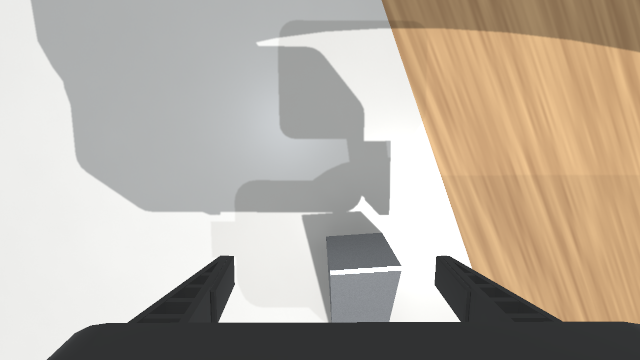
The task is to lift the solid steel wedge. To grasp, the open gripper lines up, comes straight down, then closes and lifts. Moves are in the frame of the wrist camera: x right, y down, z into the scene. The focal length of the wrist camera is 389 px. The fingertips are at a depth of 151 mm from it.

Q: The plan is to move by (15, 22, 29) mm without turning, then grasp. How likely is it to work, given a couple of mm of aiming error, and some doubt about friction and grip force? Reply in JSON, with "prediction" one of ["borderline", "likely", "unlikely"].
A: {"prediction": "likely"}

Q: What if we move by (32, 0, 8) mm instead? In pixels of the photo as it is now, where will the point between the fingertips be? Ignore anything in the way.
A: (413, 265)

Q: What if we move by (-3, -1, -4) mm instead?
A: (327, 270)
